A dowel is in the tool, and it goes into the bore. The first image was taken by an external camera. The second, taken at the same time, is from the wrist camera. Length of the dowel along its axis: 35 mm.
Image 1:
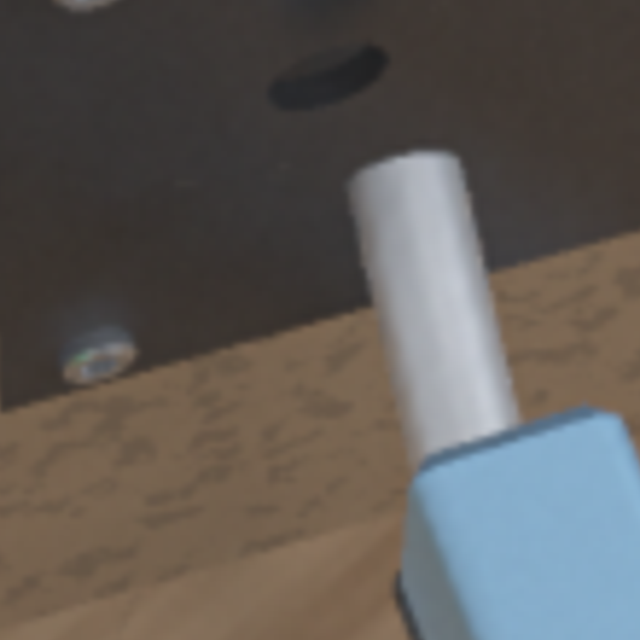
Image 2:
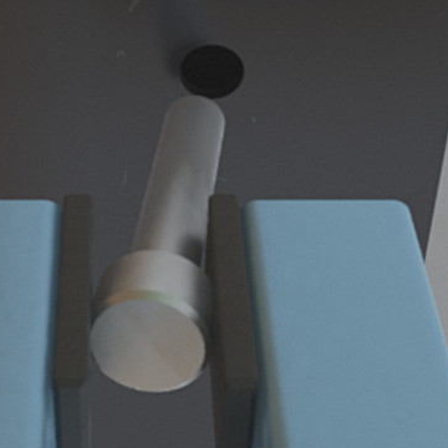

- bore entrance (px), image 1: (328, 77)
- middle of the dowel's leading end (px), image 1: (403, 174)
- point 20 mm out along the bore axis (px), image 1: (456, 427)
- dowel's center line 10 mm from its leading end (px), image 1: (446, 362)
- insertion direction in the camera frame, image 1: [-0.28, -0.81, 0.52]
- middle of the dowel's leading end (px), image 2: (194, 121)
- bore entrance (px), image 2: (211, 72)
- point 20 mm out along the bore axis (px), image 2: (218, 195)
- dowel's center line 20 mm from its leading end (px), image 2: (170, 235)
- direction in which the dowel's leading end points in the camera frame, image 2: [0.15, -0.48, 0.86]
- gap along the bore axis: 5.5 mm
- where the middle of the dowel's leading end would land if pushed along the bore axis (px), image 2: (193, 90)
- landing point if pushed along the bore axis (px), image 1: (368, 81)

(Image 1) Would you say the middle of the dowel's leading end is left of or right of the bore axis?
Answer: right

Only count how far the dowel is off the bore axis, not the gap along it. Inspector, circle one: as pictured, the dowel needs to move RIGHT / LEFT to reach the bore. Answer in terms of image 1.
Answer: Left

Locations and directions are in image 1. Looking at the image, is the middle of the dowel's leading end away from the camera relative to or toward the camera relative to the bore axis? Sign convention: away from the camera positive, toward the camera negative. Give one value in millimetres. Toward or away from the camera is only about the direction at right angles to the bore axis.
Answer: 2.1

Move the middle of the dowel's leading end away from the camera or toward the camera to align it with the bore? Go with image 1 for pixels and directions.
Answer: toward

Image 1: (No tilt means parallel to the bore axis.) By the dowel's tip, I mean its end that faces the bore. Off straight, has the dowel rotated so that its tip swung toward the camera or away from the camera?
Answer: Toward the camera

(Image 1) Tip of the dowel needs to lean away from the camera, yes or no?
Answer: Yes

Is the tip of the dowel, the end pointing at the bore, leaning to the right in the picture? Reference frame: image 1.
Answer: Yes

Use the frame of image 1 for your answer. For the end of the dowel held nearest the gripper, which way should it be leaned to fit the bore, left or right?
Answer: right

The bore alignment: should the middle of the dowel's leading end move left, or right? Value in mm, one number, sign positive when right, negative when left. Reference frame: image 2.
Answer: 1.9

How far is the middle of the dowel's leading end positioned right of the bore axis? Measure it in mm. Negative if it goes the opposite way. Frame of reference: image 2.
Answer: -1.9

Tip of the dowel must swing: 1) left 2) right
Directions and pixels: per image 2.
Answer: 1

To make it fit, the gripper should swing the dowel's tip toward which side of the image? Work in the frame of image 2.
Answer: Left
